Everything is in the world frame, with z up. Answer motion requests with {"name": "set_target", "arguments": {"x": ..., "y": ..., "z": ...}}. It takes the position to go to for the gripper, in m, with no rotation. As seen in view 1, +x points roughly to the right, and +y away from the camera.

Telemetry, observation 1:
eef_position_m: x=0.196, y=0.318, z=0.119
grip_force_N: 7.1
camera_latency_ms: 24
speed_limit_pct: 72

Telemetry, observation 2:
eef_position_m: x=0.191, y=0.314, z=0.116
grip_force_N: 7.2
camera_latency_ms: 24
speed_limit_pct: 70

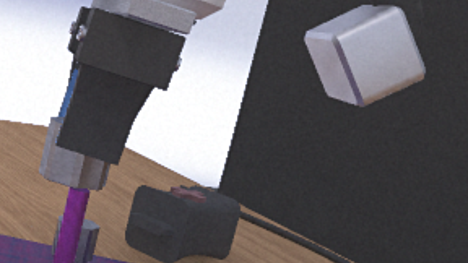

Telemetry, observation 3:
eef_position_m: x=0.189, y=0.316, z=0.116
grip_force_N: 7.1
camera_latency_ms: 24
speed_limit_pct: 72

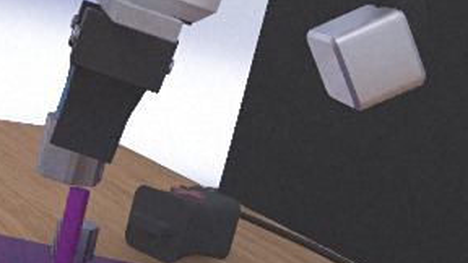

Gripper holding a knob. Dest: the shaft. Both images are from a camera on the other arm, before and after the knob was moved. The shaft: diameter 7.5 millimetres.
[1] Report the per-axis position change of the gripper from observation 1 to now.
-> x=-0.007, y=-0.002, z=-0.003

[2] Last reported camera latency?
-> 24 ms
